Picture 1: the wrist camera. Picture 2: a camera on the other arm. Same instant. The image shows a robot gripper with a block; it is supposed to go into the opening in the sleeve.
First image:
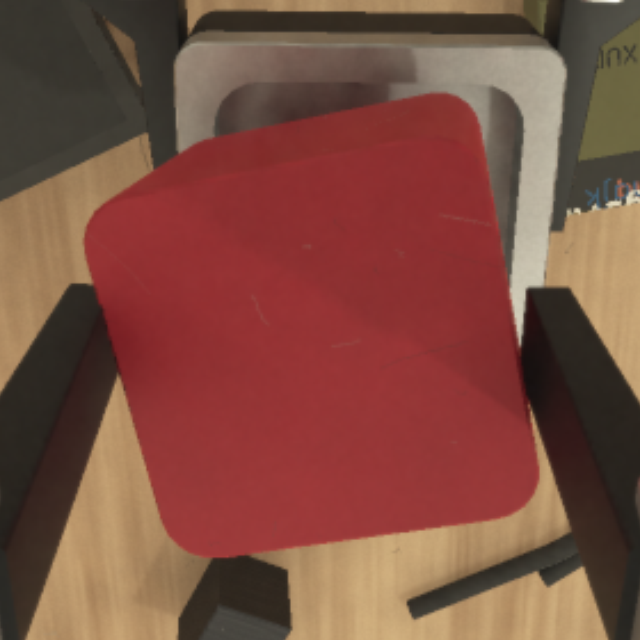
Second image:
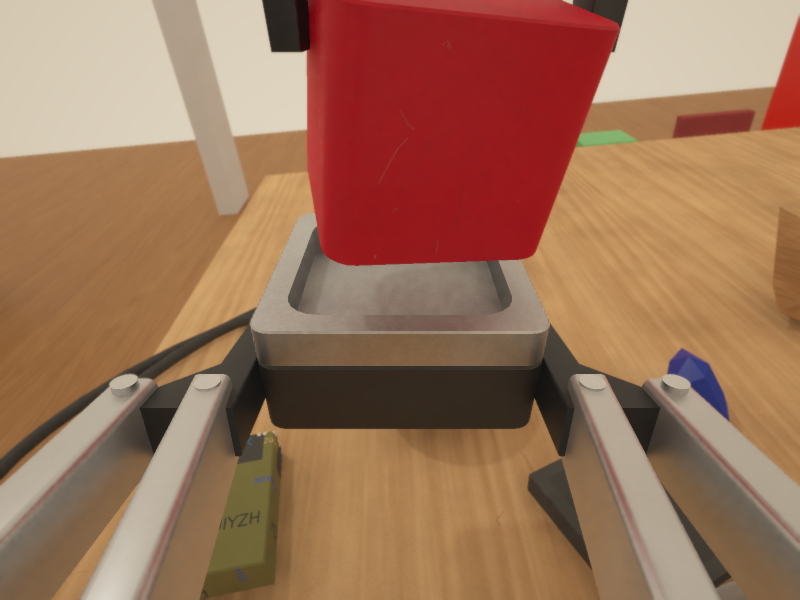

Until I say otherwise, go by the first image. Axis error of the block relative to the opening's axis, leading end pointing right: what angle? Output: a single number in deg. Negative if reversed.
6

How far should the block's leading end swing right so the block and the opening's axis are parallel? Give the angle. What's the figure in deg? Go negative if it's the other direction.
-6

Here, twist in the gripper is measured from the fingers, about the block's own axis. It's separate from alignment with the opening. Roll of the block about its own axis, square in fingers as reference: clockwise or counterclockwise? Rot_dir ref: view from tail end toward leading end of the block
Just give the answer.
counterclockwise

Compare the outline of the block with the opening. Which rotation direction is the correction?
Clockwise

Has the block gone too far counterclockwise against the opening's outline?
Yes

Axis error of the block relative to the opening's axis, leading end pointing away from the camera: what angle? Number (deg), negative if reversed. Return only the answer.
9

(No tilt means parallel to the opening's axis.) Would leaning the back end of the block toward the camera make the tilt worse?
Yes

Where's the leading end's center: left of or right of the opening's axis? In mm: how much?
left, 3 mm

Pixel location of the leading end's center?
(349, 265)

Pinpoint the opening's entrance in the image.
(366, 230)

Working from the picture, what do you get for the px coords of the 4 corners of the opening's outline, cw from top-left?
(212, 81), (528, 84), (503, 362), (222, 360)

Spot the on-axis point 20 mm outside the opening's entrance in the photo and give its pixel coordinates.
(372, 281)

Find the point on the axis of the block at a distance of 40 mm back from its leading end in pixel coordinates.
(315, 358)

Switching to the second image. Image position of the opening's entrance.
(400, 259)

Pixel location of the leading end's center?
(413, 204)

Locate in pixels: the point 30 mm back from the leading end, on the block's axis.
(436, 61)

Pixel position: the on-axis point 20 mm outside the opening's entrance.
(400, 178)

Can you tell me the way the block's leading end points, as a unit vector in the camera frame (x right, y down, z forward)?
[-0.12, 0.75, 0.65]

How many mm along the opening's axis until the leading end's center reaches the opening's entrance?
14 mm

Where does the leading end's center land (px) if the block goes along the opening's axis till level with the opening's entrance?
(412, 259)

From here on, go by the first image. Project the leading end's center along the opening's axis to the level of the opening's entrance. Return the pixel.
(347, 230)

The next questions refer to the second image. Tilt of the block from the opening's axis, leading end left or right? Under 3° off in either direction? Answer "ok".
left
